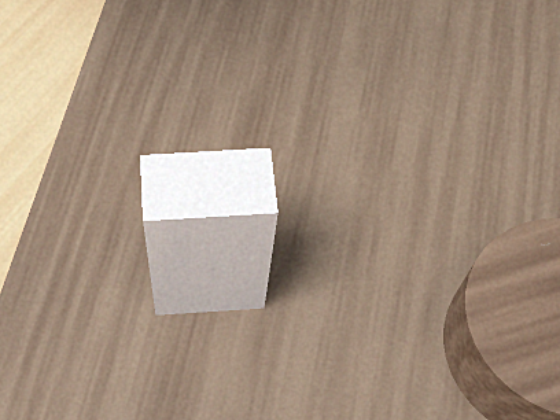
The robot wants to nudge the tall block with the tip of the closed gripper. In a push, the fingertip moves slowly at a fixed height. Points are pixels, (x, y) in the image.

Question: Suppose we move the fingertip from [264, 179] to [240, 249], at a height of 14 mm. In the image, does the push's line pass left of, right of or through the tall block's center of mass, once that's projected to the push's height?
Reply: Right of it

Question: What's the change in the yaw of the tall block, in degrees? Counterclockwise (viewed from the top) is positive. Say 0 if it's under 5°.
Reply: -26
